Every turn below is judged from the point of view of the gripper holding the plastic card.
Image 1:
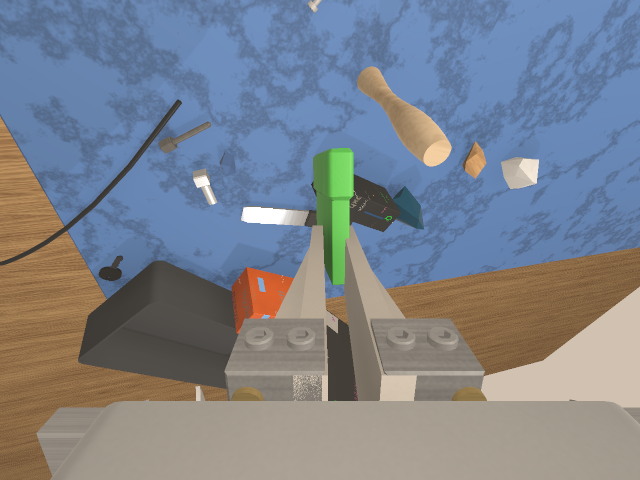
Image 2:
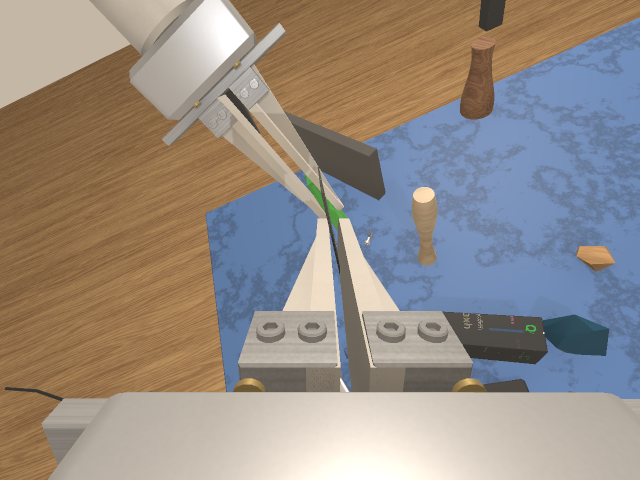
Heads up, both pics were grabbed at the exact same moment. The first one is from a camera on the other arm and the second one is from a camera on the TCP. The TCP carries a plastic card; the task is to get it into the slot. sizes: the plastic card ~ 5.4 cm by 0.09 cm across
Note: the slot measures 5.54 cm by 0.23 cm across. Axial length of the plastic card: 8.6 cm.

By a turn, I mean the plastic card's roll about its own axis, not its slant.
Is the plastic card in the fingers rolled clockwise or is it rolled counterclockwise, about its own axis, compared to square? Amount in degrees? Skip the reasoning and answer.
counterclockwise, 13°

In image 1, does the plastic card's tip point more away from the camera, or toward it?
toward
